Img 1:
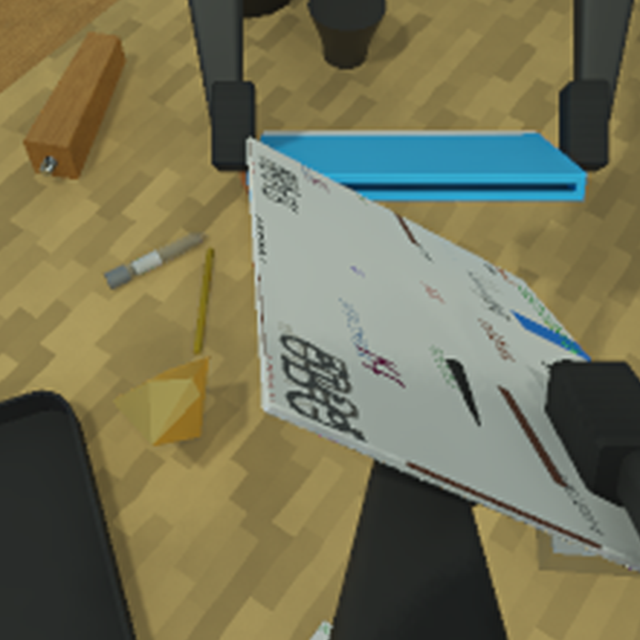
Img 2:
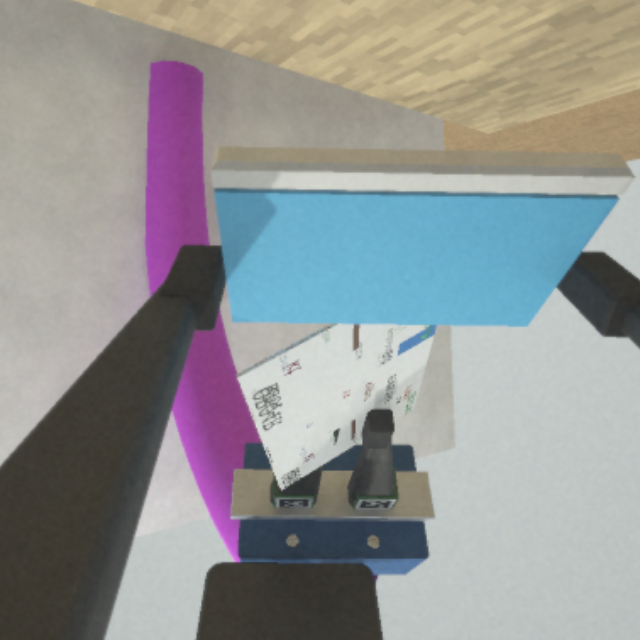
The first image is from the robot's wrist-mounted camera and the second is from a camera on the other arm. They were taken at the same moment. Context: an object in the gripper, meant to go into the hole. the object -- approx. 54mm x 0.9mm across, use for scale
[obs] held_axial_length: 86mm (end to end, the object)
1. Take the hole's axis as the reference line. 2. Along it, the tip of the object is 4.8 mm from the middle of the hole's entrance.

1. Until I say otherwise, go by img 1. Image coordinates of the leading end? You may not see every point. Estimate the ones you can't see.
[391, 213]
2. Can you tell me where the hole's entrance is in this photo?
[416, 188]
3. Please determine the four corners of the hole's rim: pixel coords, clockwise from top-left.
[262, 184], [572, 184], [571, 193], [262, 193]
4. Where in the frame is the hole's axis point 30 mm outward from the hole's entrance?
[437, 243]
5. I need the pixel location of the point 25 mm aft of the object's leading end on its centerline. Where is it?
[421, 265]
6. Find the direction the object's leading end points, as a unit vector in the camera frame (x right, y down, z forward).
[-0.08, -0.42, 0.90]
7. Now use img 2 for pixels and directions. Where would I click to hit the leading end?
[352, 314]
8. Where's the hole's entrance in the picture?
[378, 314]
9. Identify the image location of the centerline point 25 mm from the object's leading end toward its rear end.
[351, 367]
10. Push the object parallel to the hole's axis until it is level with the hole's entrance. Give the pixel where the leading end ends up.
[354, 301]
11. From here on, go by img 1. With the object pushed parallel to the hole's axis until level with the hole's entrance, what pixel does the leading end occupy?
[389, 206]
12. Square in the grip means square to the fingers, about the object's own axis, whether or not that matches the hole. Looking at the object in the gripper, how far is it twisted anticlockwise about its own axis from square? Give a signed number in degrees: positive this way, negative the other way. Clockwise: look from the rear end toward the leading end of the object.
-28.9
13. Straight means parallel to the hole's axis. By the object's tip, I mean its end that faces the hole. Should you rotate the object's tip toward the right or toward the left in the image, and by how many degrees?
Toward the right, 5.2°
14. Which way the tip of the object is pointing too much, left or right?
It points too much to the left.
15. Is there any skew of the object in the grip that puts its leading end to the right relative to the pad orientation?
No
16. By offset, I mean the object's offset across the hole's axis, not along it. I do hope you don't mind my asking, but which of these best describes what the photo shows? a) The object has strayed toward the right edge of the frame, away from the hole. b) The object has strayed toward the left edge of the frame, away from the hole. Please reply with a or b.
b
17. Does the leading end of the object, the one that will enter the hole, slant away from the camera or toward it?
toward
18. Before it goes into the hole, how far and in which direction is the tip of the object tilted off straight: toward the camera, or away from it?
2.4° toward the camera
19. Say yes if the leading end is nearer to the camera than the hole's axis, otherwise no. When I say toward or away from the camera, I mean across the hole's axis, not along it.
No
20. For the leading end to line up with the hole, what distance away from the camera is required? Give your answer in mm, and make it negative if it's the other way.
-1.4
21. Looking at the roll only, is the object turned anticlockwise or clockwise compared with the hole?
Clockwise
